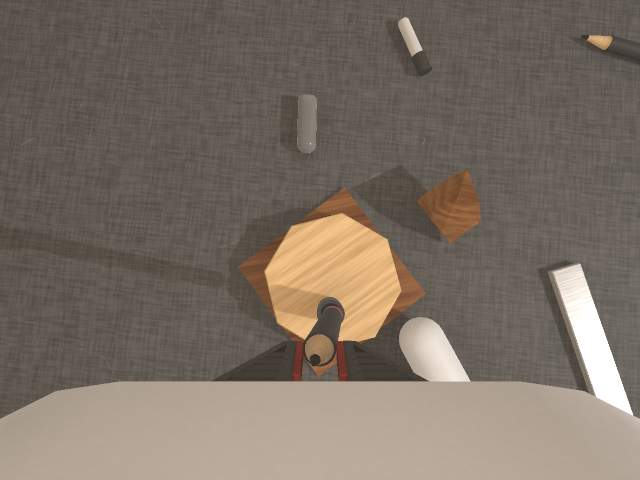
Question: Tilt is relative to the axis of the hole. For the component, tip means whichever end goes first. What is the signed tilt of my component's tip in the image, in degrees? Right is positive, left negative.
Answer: 5°
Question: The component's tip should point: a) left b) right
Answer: a
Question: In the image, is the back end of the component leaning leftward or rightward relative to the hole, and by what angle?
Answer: Leftward, 5°
